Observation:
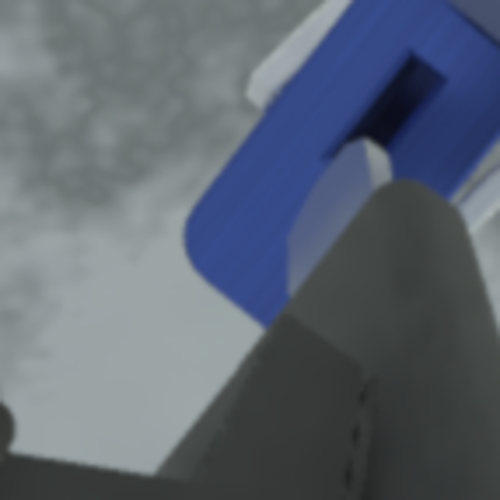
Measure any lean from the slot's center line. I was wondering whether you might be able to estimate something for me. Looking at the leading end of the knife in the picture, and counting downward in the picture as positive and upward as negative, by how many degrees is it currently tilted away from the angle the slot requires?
-4°

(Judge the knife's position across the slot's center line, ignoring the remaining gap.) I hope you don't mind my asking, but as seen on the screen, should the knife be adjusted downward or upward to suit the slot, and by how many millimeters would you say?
Upward, 4 mm

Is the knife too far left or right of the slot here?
left

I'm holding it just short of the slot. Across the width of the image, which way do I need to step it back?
To the right.

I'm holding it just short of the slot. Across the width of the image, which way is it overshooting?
To the left.

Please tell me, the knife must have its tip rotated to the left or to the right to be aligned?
To the right.

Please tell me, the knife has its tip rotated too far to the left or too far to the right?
Too far to the left.
